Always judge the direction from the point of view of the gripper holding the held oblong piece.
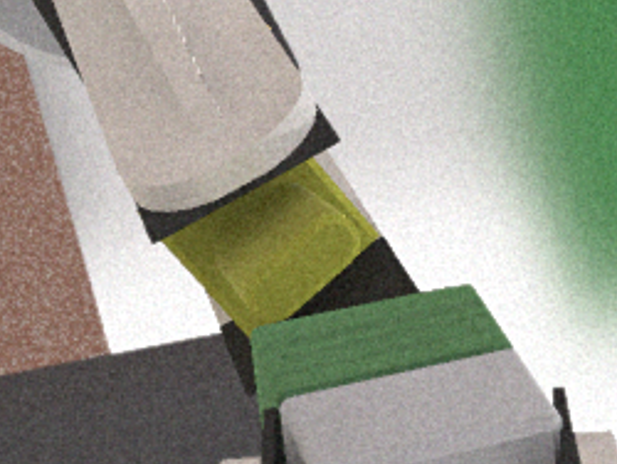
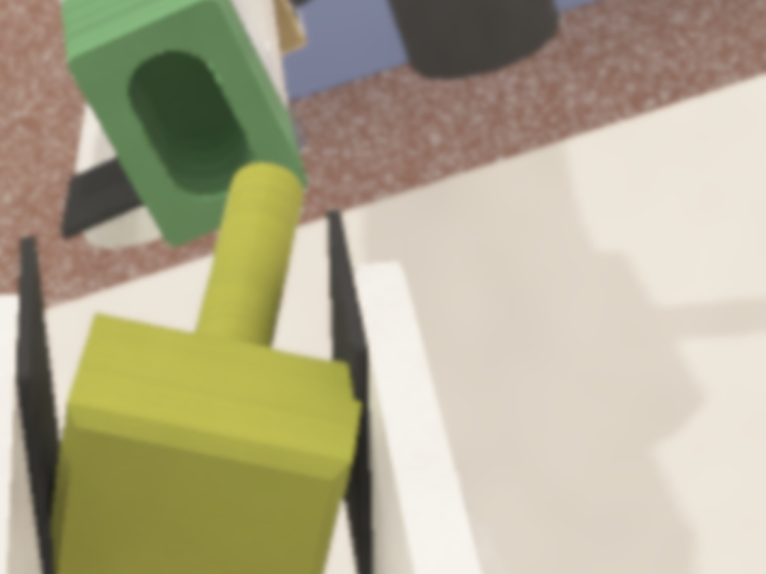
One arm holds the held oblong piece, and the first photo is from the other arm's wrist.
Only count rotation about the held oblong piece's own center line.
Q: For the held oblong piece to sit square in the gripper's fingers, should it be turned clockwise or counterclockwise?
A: counterclockwise
